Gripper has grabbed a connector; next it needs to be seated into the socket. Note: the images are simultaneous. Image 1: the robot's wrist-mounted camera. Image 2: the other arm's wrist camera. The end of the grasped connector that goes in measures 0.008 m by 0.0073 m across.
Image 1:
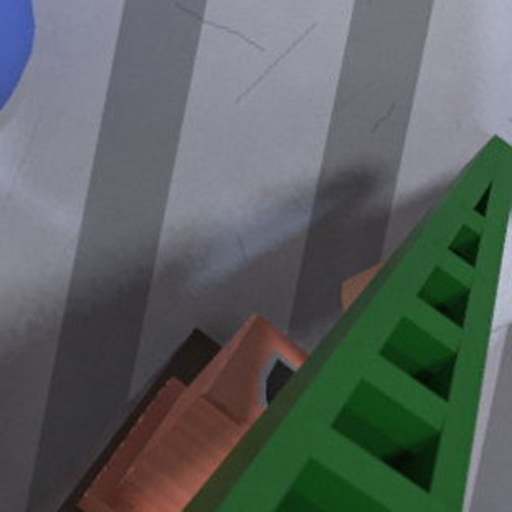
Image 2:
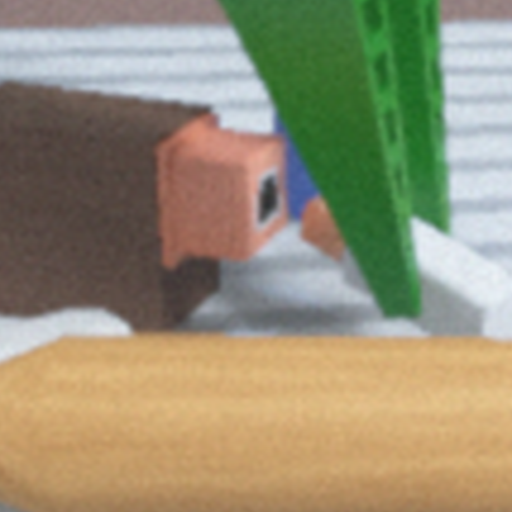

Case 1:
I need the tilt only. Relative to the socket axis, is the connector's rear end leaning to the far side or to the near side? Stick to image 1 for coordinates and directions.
far side

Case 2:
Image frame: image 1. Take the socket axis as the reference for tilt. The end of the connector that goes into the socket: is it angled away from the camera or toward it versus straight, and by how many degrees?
Toward the camera, 15.9°

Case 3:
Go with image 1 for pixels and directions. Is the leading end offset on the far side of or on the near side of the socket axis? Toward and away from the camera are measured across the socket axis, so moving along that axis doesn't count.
far side

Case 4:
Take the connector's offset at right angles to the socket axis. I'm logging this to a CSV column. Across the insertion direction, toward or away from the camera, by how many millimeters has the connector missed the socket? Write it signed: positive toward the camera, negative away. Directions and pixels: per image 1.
-2

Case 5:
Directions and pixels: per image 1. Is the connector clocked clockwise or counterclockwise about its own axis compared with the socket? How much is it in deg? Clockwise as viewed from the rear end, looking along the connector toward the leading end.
4.9 deg counterclockwise

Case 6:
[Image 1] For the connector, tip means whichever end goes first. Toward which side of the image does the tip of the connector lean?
Left

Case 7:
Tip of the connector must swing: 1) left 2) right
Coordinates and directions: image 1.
2
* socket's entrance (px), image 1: [298, 400]
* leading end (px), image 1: [354, 327]
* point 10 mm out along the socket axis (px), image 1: [360, 331]
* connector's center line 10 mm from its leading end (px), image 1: [440, 283]
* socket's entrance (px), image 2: [267, 197]
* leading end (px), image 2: [317, 214]
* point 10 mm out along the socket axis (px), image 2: [322, 204]
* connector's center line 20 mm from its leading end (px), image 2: [399, 263]
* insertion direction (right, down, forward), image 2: [-0.98, -0.13, 0.11]
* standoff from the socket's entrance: 9 mm
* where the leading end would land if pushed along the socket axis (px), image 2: [268, 208]
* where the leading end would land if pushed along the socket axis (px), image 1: [300, 388]

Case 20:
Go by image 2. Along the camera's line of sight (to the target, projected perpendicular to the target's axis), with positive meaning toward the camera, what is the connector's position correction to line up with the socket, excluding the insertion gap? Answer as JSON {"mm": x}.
{"mm": 1}

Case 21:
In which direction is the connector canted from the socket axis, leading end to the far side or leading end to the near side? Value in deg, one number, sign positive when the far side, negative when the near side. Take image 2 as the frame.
20.4

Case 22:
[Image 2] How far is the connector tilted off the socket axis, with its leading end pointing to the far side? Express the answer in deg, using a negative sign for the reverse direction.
20.4
